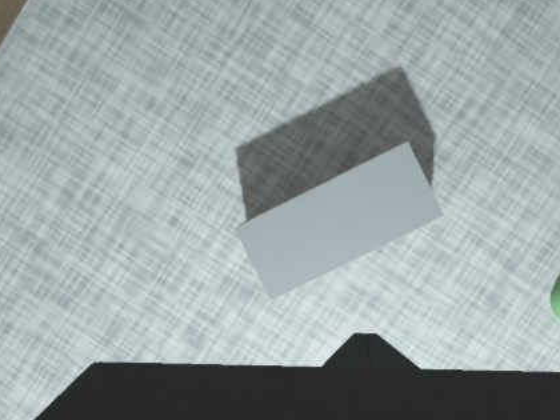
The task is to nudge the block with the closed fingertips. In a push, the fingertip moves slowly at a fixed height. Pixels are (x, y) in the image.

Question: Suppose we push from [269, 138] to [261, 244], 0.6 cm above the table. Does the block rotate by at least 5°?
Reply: Yes.
